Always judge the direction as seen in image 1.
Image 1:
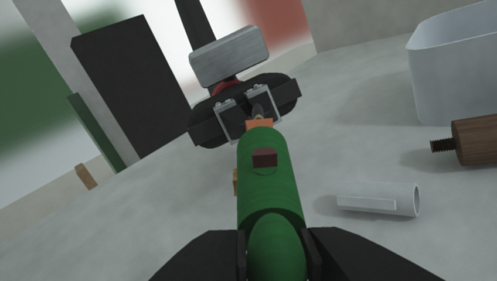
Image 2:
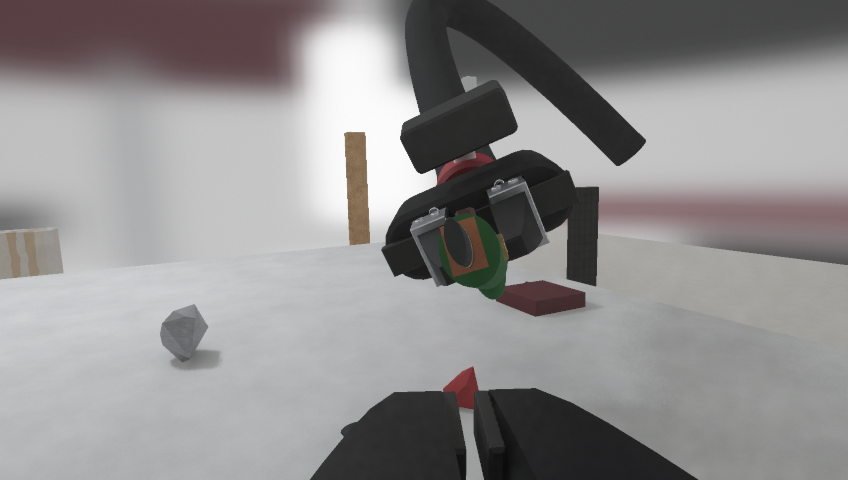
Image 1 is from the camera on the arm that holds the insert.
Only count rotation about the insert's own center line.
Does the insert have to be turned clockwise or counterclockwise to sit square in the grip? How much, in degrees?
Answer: clockwise, 5°
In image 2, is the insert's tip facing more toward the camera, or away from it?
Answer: toward
